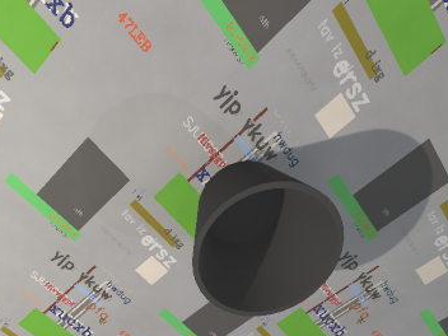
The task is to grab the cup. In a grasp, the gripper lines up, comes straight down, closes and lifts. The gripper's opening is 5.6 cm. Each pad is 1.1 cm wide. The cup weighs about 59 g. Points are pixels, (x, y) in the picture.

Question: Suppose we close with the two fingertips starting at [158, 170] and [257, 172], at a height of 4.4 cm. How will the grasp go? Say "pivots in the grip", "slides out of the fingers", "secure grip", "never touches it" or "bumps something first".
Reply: bumps something first
